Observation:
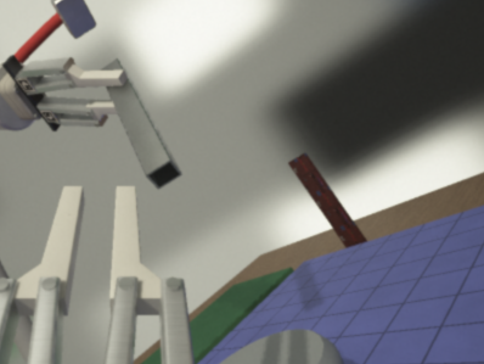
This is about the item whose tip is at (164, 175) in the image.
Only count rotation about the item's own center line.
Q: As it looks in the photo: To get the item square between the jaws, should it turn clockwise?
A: yes
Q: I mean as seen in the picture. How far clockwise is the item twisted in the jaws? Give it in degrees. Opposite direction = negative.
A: -7
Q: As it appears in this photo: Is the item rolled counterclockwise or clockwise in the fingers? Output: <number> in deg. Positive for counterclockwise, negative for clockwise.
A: 7
